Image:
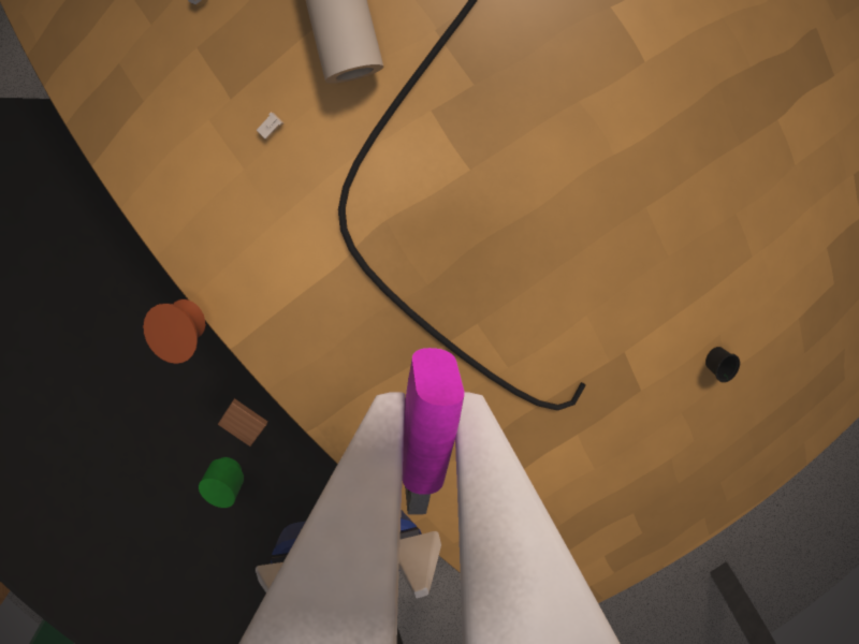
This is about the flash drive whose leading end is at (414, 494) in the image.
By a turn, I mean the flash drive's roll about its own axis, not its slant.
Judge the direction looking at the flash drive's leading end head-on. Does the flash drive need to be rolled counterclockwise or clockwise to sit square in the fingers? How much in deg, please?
6° counterclockwise
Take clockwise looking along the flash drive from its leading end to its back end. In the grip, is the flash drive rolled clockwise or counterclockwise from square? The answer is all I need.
Clockwise
